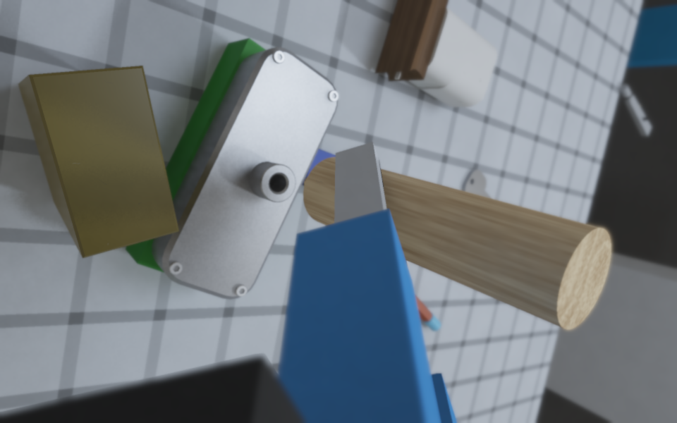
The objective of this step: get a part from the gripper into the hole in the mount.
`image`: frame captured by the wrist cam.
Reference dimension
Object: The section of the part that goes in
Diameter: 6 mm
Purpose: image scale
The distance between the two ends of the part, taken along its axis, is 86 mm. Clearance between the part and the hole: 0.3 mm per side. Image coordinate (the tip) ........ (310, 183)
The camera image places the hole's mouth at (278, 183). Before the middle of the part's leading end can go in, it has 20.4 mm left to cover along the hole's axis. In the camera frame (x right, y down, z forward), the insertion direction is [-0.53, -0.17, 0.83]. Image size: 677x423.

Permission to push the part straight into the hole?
Not yet. Swing the part's back end 3° toward the top of the picture and 7° nearer to the camera, pivoting on its tip. Shift the part 3 mm toward the bottom of the picture and 1 mm nearer to the camera. Then push it straight in.
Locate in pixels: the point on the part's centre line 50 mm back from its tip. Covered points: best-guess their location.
(430, 225)
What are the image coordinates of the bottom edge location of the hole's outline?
(276, 192)
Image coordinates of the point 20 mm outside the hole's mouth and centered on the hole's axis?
(305, 190)
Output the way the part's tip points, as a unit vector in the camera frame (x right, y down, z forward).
[-0.61, -0.24, 0.75]
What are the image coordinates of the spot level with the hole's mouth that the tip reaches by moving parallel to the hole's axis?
(283, 176)
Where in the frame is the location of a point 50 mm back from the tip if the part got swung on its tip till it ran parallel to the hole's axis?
(416, 209)
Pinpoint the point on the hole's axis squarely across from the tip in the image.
(306, 190)
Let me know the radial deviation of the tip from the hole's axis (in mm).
3 mm
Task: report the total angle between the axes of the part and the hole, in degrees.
8°
